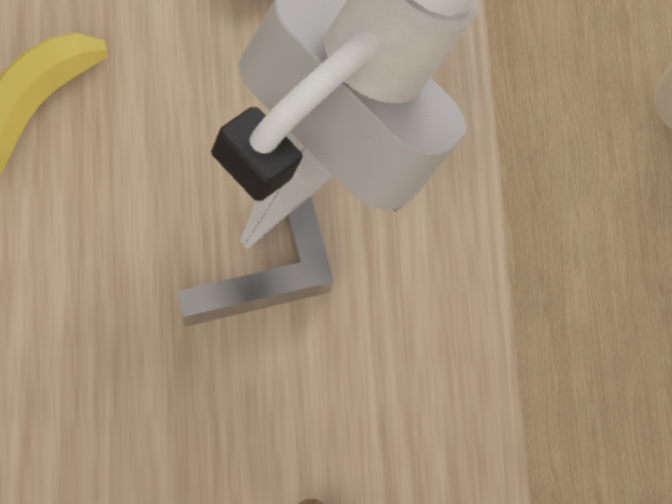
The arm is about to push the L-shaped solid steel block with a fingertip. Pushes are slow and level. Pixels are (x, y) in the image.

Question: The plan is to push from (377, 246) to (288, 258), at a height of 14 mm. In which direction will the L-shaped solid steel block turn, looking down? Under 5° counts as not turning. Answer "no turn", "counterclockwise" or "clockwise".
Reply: no turn
